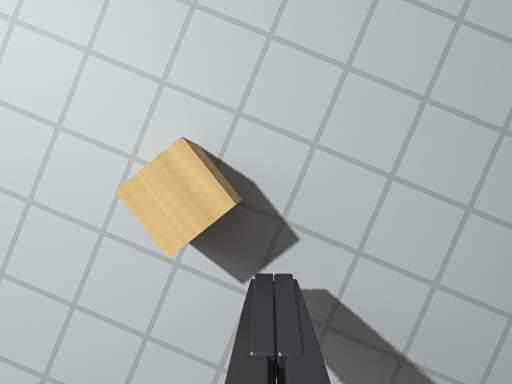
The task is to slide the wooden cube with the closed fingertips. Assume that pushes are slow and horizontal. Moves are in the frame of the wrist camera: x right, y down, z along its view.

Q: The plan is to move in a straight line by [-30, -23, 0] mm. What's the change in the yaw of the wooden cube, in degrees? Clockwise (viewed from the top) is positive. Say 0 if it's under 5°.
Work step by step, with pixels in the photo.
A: The push goes from [273, 292] to [189, 227].
In the photo, it goes mostly left.
The center of mass is at [185, 195].
The push's line passes below the center of mass.
Pushing left, below the center of mass, turns it clockwise.
Answer: 23
